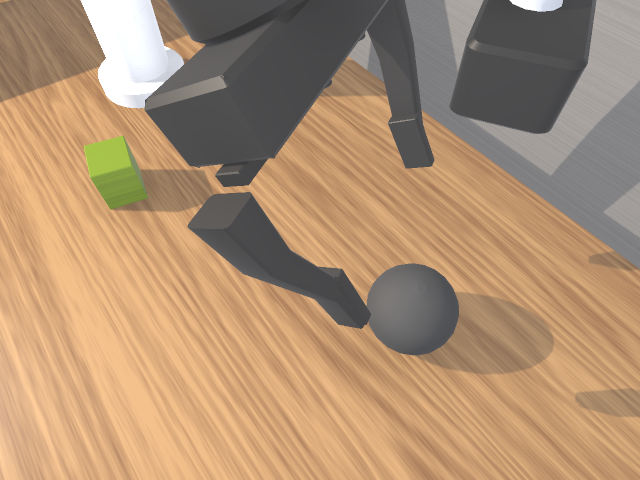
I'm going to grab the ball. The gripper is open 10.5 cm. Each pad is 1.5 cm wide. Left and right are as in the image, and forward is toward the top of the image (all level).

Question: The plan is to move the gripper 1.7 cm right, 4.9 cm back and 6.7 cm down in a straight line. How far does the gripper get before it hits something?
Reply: About 6.7 cm
